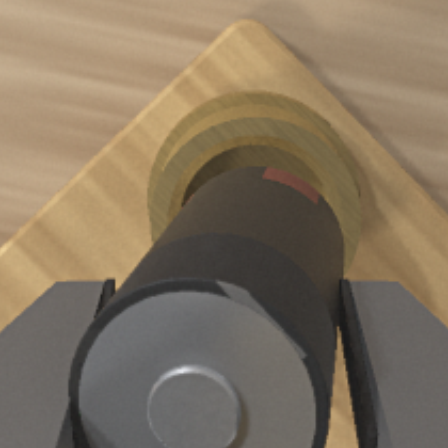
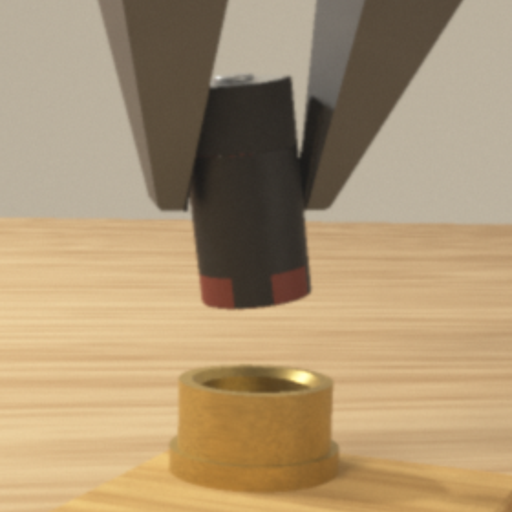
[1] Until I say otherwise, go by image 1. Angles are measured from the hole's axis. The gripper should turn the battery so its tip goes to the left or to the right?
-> So the tip goes to the left.

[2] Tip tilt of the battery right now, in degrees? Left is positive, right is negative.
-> -8.6°

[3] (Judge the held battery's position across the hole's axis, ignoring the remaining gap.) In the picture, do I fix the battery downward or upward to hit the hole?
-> Fix it downward in the picture.

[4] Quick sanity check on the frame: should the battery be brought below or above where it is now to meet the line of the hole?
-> Below

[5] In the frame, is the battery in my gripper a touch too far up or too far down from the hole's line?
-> up
